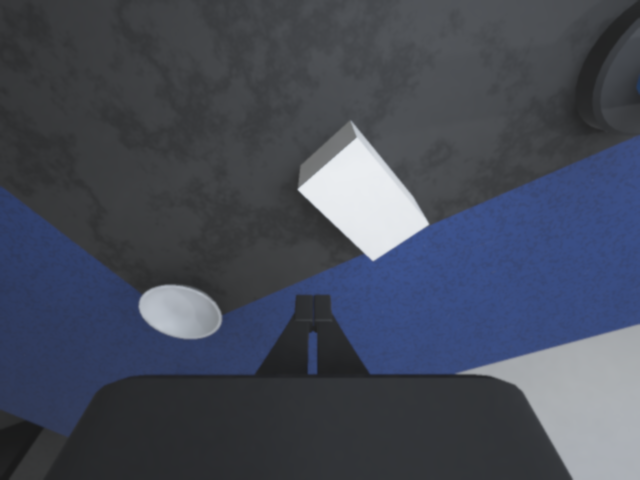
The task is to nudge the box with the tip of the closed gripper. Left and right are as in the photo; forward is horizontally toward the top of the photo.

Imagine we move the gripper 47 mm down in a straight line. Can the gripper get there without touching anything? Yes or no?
Yes
